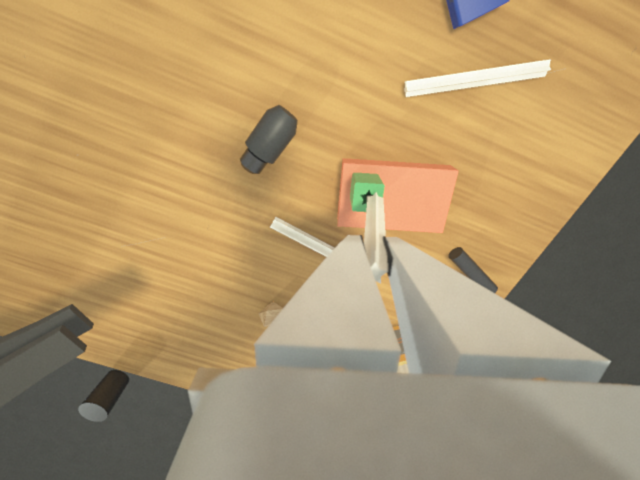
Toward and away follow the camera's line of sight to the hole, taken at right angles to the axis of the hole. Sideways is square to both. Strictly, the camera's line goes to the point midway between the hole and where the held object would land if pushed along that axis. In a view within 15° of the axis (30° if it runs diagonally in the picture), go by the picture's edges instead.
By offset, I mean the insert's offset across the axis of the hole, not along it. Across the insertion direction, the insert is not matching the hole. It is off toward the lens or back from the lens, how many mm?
Back from the lens, 1.6 mm.
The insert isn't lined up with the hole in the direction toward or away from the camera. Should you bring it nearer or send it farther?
Nearer
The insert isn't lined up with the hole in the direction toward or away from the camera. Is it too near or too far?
Too far
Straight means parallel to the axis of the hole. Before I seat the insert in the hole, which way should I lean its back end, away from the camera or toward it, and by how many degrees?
Away from the camera, by 3 degrees.
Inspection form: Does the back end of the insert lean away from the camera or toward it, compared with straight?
The back end leans 3° toward the camera.
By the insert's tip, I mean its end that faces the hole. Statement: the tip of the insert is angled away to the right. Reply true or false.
true
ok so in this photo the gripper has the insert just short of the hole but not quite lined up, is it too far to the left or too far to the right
too far to the right
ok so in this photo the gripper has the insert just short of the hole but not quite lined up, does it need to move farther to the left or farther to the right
farther to the left
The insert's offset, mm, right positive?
3.6 mm
